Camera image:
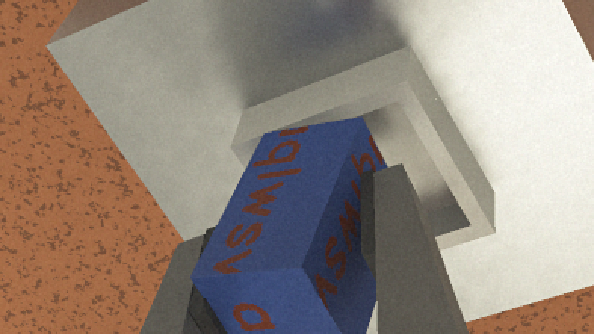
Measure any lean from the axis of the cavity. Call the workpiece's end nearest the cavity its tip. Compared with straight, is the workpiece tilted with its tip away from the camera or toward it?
It's tilted with its tip toward the camera.
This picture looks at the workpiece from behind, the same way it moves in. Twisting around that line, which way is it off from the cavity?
Clockwise.
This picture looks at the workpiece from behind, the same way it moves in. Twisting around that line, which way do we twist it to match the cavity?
Counterclockwise.
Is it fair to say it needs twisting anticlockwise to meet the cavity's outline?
Yes
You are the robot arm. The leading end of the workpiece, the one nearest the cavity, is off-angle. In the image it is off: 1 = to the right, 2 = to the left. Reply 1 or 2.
1
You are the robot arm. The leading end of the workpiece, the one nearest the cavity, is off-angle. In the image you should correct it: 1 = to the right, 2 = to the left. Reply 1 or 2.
2
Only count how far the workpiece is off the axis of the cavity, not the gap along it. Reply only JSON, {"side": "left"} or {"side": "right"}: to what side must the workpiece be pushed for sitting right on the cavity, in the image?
{"side": "right"}
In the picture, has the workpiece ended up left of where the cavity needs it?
Yes
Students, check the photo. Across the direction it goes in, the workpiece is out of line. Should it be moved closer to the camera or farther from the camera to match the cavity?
Farther
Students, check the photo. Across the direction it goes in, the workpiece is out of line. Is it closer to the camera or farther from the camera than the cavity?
Closer
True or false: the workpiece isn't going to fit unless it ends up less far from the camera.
False
